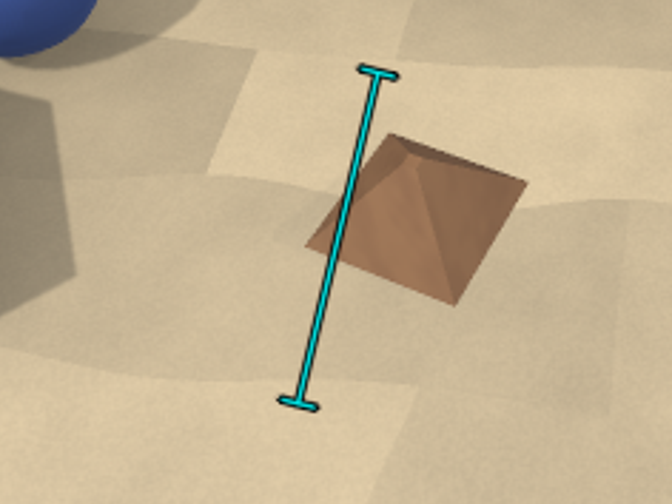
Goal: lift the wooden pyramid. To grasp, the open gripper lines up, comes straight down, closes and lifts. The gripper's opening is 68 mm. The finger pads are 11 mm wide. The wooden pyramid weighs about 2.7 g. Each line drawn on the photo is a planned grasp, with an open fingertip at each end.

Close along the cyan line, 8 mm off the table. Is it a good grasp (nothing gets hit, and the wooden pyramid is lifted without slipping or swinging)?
No
